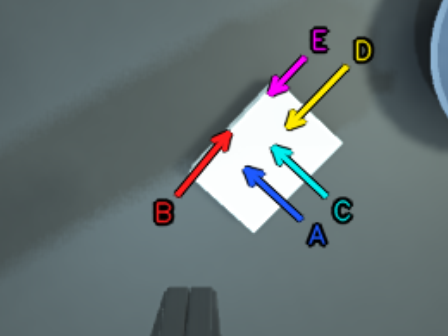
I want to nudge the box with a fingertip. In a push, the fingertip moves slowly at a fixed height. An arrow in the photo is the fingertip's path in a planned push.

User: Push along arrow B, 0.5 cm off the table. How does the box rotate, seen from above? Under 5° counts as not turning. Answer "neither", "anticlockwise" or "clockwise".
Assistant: clockwise
